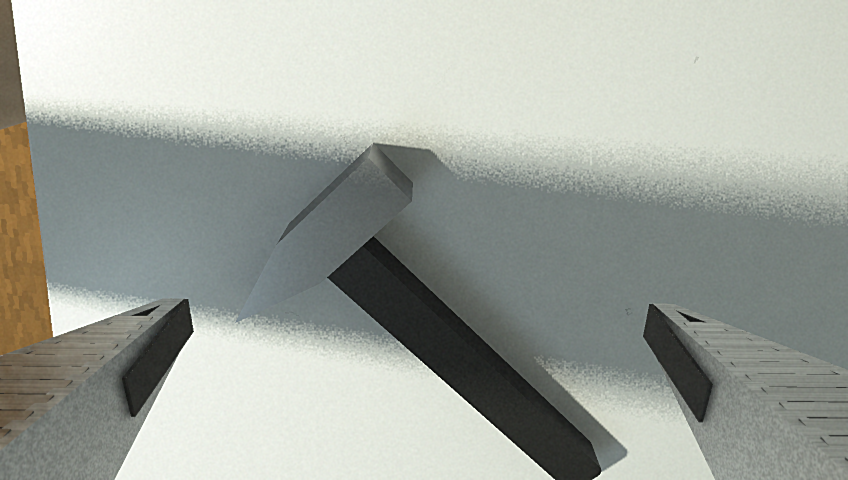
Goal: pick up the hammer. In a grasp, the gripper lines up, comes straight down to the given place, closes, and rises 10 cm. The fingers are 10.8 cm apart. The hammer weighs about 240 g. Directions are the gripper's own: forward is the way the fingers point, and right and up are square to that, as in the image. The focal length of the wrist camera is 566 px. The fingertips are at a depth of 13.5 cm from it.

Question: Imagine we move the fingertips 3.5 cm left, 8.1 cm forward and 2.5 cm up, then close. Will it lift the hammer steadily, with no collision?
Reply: No.

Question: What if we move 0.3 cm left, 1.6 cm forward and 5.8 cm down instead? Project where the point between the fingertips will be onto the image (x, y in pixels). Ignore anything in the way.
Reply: (408, 455)

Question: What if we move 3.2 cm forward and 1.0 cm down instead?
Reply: (419, 292)

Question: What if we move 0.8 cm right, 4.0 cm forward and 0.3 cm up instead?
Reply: (448, 240)
